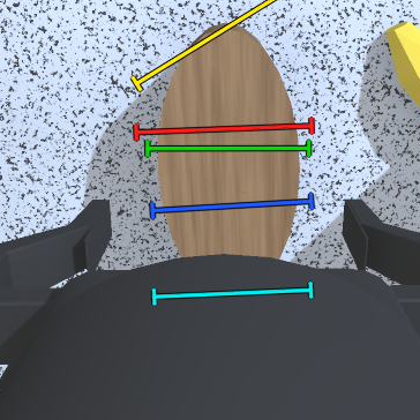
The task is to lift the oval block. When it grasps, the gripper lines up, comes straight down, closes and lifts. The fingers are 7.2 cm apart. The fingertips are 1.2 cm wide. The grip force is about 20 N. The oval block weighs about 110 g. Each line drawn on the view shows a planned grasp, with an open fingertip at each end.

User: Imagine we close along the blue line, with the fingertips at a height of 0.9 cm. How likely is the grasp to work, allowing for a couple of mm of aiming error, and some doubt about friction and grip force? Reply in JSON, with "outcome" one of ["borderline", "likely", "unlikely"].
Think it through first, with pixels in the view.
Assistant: Open fingertips: (152, 210) and (311, 201)
Way in: clear.
The fingers overlap it by 2.9 cm from their tips.
Width at the pads: 4.9 cm
Once gripped, the pads press on it about 10° from head-on.
Weight: about 110 g
Center of mass: (229, 156), 2.7 cm horizontally from the middle of where it's gripped
The pads can hold that.
Answer: {"outcome": "likely"}
